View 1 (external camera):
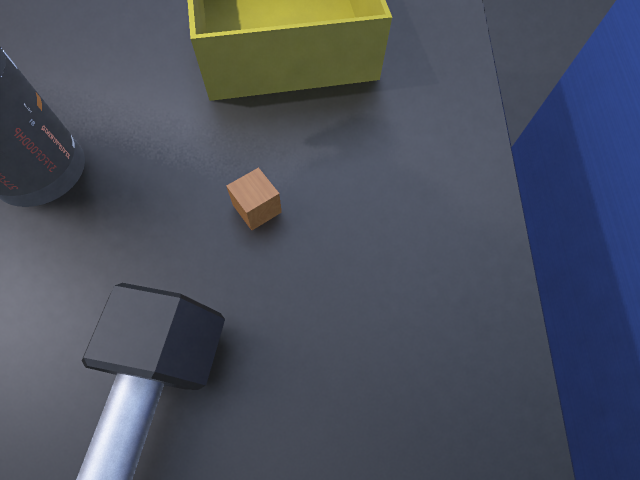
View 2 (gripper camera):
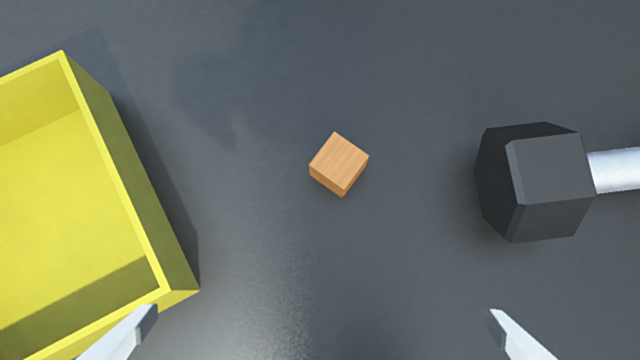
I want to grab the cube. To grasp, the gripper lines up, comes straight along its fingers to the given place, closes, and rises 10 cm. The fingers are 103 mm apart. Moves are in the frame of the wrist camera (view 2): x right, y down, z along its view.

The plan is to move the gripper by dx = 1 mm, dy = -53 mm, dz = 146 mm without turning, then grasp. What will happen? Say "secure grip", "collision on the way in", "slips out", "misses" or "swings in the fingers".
secure grip

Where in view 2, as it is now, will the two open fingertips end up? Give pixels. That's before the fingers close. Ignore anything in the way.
(239, 161) and (404, 163)

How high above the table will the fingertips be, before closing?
10 mm
